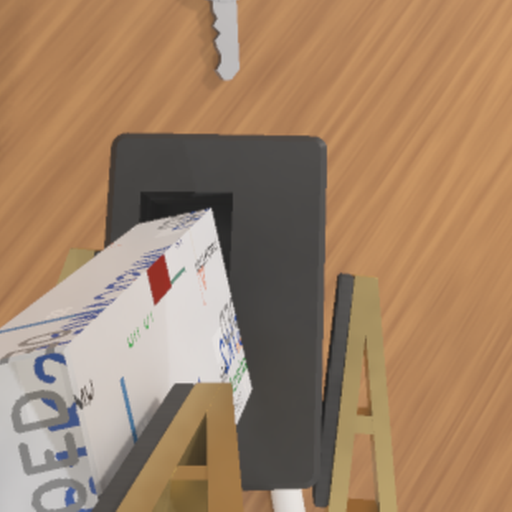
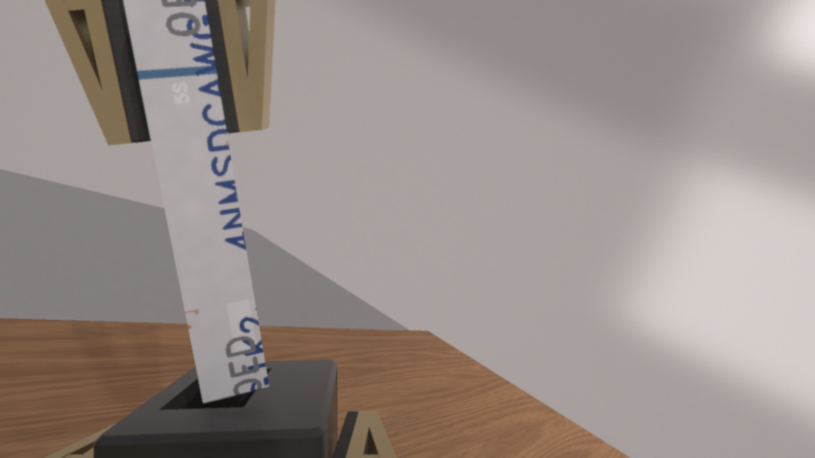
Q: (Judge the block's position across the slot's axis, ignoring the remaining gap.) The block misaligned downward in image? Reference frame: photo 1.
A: Yes

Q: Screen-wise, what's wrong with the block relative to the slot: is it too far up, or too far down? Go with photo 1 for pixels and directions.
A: It's too far down on the screen.

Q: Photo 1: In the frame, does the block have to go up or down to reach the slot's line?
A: It has to go up in the frame.

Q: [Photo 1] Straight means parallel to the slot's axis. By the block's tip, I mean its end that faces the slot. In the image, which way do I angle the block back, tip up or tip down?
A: Tip down

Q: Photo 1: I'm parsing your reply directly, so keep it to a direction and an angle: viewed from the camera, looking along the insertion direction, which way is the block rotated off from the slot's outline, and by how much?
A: counterclockwise 13°

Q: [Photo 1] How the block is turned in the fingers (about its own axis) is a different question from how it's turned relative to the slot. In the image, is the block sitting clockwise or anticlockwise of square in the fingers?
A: anticlockwise

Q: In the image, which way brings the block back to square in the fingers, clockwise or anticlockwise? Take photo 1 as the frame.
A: clockwise

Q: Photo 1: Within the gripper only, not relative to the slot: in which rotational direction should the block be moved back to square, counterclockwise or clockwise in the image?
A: Clockwise

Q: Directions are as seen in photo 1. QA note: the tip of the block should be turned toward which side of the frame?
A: Left

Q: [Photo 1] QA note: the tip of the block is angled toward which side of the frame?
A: Right

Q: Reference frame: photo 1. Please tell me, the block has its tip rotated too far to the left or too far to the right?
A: Too far to the right.

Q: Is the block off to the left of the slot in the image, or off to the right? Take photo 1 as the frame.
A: It's off to the right.
